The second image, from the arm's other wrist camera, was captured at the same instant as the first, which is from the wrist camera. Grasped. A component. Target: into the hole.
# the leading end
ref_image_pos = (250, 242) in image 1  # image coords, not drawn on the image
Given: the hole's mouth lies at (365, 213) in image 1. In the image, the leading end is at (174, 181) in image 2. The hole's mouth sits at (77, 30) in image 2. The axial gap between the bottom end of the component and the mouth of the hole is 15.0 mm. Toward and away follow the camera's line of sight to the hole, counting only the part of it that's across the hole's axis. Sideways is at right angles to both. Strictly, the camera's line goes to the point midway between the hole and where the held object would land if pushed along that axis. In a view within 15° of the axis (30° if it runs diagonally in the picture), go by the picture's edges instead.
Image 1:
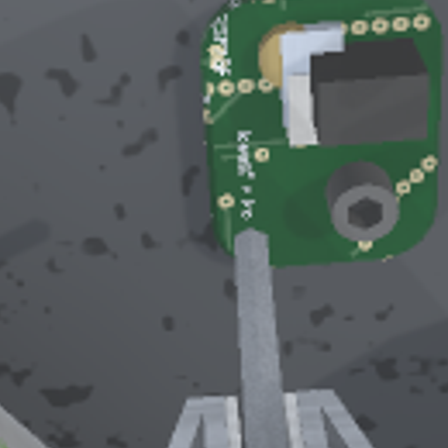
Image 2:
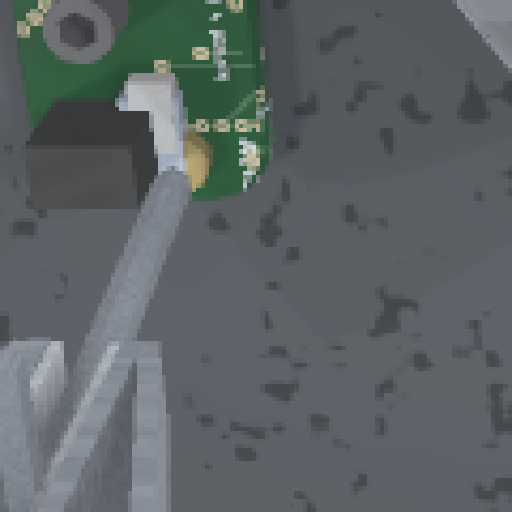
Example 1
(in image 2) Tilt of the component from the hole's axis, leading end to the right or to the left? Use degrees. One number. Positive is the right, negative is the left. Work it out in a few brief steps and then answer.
Leading end at (174, 181)
20 mm back along its center line: (112, 333)
If it were straight, that would be at (102, 327)
The difference has a component of 11.5 px to the right
At about 12.91 px/mm, that's 11.5 / 12.91 = 0.9 mm
Its back end leans asin(0.9 / 20) = 3° that way, so its leading end points to the left
So: -3

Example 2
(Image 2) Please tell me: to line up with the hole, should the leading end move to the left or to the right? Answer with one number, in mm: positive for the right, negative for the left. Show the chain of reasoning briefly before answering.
Leading end at (174, 181), hole at (77, 30)
Gap along the axis ≈ 15.0 mm
Pushed straight in, it lands at (216, 96)
Its miss has a component of 152.6 px to the right
Scale that way ≈ 10.18 px/mm
Offset = 152.6 / 10.18 = 15.0 mm
So: -15.0

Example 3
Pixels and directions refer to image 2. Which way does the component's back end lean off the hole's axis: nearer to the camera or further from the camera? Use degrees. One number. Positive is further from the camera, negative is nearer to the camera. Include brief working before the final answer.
Leading end at (174, 181)
20 mm back along its center line: (112, 333)
If it were straight, that would be at (102, 327)
The difference has a component of 0.3 px further from the camera
At about 10.74 px/mm, that's 0.3 / 10.74 = 0.0 mm
Its back end leans asin(0.0 / 20) = 0° that way
So: 0

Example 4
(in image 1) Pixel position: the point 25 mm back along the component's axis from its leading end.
(263, 413)

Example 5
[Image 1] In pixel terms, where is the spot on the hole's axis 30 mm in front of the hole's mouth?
(419, 395)

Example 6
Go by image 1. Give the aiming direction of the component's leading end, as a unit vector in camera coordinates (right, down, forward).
[0.03, -0.49, 0.87]

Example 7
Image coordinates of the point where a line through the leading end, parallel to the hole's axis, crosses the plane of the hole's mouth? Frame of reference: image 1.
(239, 164)

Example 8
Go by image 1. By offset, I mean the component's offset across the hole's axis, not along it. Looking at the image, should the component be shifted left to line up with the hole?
No

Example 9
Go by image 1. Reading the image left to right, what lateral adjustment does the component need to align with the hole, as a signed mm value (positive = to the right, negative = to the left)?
+11.8 mm
